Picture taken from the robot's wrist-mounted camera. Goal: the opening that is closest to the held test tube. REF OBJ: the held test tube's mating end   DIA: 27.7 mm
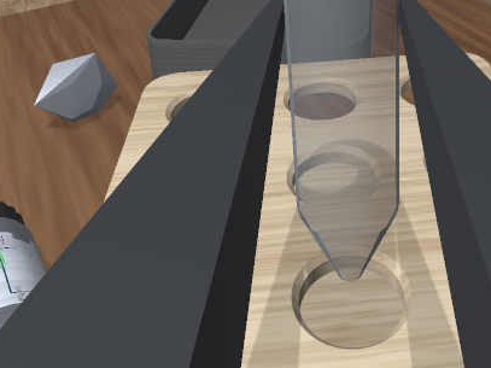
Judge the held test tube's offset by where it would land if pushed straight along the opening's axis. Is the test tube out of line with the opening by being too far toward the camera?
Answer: No
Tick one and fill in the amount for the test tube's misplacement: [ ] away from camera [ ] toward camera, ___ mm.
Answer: Away from camera, 1.2 mm
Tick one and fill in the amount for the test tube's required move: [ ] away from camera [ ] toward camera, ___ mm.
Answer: Toward camera, 1.2 mm
